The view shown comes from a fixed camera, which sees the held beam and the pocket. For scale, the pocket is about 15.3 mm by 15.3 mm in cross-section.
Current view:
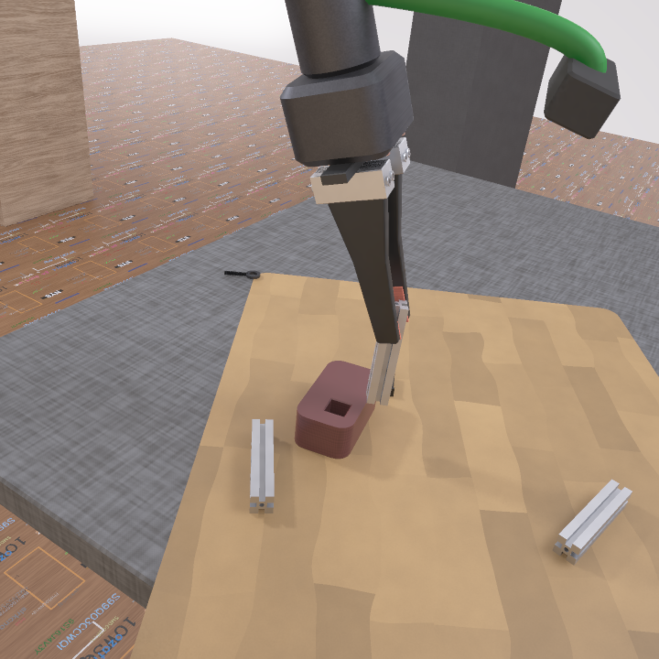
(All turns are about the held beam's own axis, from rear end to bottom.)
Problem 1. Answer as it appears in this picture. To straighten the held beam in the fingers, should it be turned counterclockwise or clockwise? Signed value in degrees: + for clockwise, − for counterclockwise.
+17

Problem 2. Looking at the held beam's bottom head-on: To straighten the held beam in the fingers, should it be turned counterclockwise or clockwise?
counterclockwise
